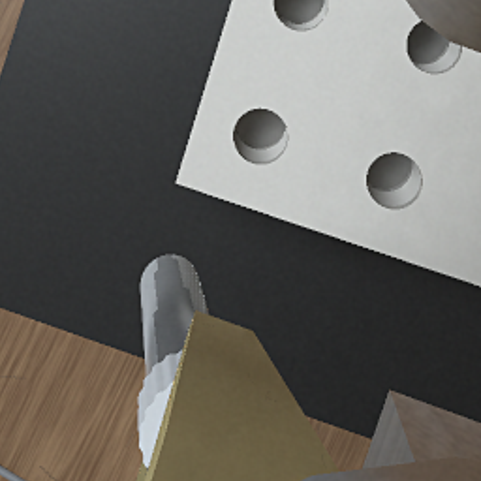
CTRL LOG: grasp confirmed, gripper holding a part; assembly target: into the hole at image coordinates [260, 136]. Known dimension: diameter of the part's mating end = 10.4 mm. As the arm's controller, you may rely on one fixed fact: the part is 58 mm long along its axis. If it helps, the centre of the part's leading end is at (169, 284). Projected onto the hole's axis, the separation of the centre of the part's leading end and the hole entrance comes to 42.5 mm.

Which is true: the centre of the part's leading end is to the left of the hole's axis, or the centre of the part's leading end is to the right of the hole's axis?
left
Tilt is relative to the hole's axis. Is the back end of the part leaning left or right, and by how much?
Right, 8°
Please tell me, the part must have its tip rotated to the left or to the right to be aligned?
To the right.
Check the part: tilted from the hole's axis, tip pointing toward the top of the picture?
no
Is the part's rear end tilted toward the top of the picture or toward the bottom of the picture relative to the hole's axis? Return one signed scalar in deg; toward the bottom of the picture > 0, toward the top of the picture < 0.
-3
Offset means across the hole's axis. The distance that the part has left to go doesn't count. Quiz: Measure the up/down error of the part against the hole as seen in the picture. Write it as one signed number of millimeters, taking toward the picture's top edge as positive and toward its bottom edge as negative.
-16 mm
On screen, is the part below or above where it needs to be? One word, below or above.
below
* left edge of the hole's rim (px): (232, 136)
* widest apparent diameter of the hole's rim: 56 px
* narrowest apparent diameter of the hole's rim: 55 px
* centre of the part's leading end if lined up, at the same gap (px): (260, 190)
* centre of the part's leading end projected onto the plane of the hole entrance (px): (187, 211)
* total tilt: 9°
